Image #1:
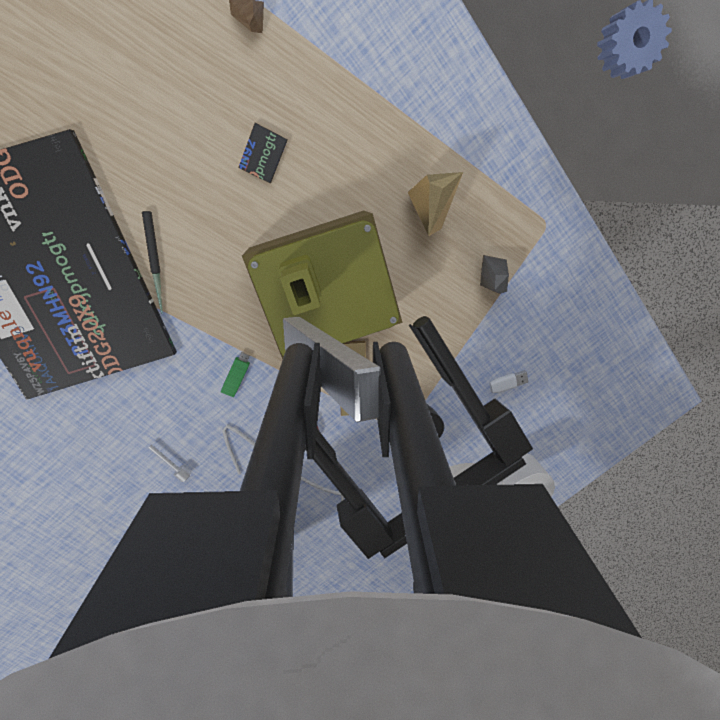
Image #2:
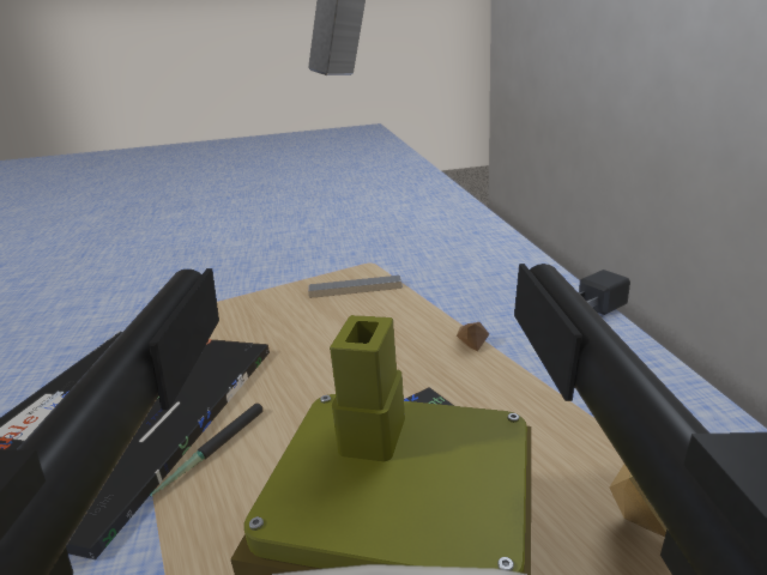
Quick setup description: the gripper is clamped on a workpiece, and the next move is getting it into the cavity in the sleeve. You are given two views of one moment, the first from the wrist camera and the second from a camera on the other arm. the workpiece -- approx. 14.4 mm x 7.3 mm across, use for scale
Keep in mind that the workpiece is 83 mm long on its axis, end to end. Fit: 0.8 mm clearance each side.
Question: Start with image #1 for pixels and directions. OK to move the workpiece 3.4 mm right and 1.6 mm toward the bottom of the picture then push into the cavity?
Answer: No. Tilt the workpiece's back end 15° left and 5° toward the bottom of the picture, pivoting on its tip. Turn it 16° counterclockwise, as seen from its back end. Then make that move, and slide it straight in.
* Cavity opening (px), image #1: [300, 292]
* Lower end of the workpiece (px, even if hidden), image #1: [292, 333]
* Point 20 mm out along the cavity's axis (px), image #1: [300, 300]
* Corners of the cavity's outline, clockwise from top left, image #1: [289, 282], [303, 277], [311, 302], [298, 307]
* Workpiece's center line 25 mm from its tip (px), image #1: [308, 346]
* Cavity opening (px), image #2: [362, 331]
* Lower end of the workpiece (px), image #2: [331, 73]
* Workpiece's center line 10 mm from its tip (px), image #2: [336, 38]
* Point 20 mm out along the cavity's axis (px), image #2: [357, 282]
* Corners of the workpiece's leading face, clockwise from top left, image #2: [310, 70], [335, 70], [351, 75], [326, 75]
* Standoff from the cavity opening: 89.2 mm
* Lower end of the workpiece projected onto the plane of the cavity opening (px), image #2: [357, 328]
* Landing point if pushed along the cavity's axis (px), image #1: [294, 290]
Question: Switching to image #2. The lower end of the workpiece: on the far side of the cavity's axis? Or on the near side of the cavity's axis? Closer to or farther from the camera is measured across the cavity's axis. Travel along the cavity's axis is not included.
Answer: Far side
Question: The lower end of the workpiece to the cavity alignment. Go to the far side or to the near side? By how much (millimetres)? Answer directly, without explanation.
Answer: Near side, 3.3 mm
